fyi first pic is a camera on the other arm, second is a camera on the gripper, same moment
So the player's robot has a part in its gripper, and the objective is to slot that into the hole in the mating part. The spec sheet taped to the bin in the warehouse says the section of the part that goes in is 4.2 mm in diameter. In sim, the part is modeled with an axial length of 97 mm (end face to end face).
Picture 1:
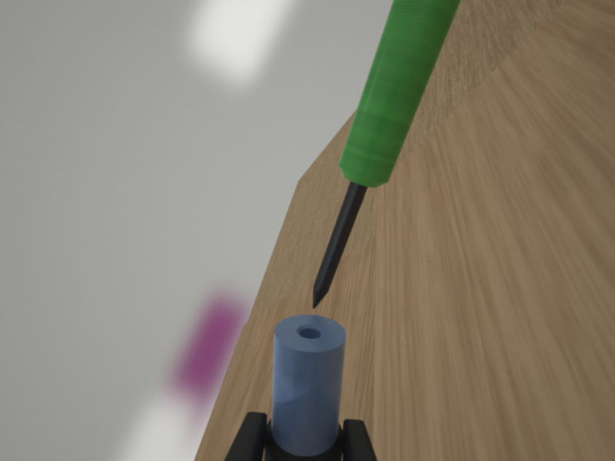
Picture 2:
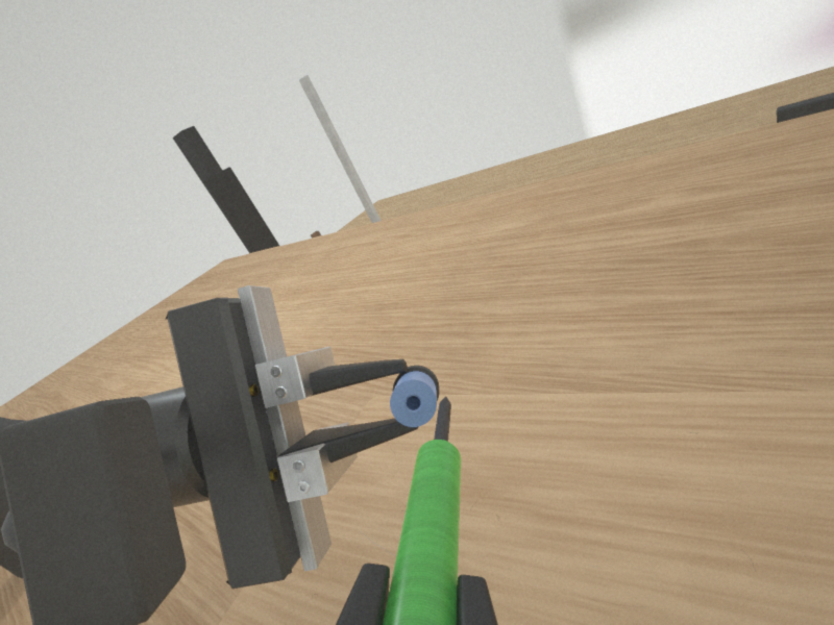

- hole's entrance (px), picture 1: (310, 331)
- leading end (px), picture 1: (313, 308)
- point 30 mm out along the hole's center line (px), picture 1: (317, 203)
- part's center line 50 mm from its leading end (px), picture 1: (382, 119)
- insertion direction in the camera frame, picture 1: [-0.05, 0.98, 0.21]
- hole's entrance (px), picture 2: (413, 403)
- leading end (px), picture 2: (446, 397)
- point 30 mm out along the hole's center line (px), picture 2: (409, 423)
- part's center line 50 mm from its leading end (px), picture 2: (435, 487)
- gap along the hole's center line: 0.2 mm
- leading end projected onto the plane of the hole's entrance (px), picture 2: (446, 397)
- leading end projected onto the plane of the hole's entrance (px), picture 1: (313, 308)

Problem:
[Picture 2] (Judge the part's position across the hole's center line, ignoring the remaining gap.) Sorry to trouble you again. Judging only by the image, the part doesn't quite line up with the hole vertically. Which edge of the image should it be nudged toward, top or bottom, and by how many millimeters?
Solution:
Bottom, 2.3 mm

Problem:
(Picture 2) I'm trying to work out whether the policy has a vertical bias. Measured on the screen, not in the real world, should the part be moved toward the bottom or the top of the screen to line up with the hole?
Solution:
Bottom

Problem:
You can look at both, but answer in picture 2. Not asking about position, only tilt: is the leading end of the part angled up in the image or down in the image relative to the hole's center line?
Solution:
up

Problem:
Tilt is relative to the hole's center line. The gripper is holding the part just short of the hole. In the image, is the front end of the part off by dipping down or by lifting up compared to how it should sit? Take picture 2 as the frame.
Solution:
up

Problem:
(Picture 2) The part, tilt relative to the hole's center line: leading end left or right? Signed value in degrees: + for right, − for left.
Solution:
+5

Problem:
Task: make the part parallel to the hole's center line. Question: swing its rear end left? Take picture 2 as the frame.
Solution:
no

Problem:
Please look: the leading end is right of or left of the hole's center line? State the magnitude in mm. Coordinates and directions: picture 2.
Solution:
right, 11.5 mm

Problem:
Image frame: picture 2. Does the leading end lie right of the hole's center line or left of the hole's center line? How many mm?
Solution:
right, 11.5 mm
